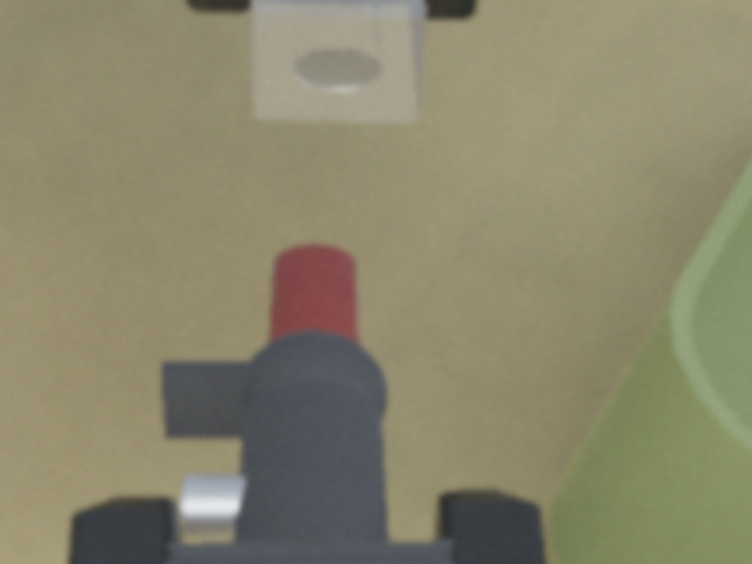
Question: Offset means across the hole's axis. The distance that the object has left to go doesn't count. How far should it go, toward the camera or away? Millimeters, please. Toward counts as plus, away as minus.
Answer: +1 mm
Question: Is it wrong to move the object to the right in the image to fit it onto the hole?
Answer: No
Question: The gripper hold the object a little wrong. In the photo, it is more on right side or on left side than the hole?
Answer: Left side
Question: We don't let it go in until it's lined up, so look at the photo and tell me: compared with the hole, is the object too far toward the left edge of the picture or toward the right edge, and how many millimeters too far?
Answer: Toward the left edge, 3 mm
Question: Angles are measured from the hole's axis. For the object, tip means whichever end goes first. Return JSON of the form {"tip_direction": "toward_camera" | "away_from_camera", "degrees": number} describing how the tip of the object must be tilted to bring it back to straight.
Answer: {"tip_direction": "toward_camera", "degrees": 19}
